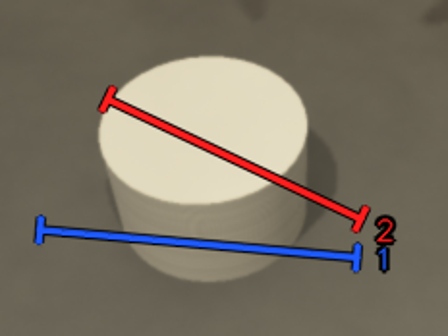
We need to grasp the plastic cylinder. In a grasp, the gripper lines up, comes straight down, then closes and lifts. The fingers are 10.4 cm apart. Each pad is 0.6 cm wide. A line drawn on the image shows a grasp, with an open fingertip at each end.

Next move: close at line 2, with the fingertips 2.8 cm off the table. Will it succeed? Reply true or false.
true
